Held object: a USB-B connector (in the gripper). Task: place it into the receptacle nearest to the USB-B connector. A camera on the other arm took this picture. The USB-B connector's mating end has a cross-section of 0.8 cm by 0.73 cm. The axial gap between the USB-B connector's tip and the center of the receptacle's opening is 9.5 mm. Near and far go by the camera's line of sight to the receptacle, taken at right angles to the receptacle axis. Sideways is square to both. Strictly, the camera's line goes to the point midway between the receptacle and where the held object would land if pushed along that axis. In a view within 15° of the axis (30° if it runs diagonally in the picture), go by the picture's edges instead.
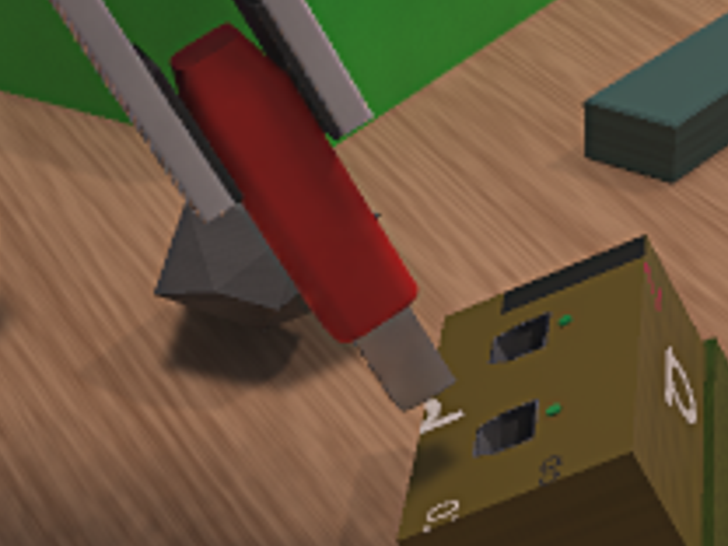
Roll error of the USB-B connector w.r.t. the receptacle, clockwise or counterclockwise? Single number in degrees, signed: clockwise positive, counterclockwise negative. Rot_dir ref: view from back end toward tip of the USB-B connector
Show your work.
Across its tip, its midline runs from [396, 406] to [447, 372]
Matched to the receptacle, that would run from [395, 400] to [448, 378]
So it's rolled about 27° counterclockwise
Answer: -27
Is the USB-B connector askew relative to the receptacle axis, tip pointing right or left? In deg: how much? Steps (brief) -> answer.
Tip at [421, 389]
30 mm back along its center line: [287, 177]
If it were straight, that would be at [287, 177]
The difference has a component of 0.0 px right
At about 9.03 px/mm, that's 0.0 / 9.03 = 0.0 mm
Its back end leans asin(0.0 / 30) = 0° that way
Answer: 0 degrees
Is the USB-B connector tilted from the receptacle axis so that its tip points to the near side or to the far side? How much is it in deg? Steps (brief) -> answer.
If it were straight, the USB-B connector would be seen about 66° from end-on
It's seen about 66° from end-on
Its back end leans 66 - 66 = 0°
Answer: 0 degrees
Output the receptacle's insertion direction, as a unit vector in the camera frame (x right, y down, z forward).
[0.40, 0.71, 0.58]
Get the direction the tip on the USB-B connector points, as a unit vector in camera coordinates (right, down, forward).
[0.40, 0.71, 0.58]
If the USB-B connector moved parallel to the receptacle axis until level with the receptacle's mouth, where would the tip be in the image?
[460, 450]
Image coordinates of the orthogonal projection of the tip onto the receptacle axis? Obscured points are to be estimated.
[468, 368]
